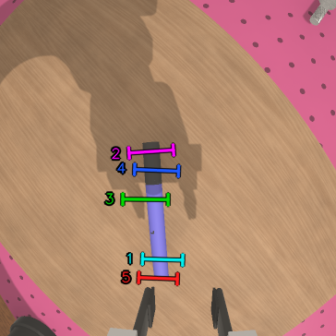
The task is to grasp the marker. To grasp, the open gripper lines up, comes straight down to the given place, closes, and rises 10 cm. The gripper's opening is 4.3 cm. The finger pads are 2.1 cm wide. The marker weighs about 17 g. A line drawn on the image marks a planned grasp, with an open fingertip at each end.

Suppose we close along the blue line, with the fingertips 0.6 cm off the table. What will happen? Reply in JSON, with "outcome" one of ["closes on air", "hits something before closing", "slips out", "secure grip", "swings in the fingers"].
{"outcome": "secure grip"}
